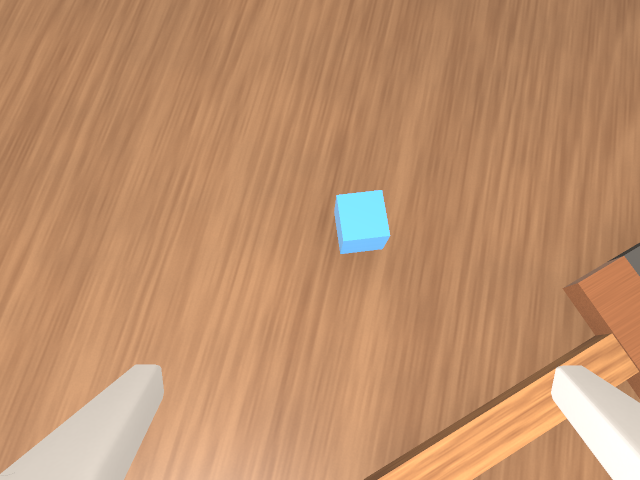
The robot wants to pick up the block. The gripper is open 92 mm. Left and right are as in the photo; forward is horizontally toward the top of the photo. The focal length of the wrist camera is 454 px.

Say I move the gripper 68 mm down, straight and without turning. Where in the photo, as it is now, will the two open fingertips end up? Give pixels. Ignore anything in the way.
(219, 377) and (462, 377)

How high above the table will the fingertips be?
29 mm

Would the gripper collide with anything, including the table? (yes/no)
no

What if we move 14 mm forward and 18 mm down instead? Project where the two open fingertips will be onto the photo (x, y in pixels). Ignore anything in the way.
(187, 326) and (514, 328)

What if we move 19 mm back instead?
(154, 468) and (565, 467)
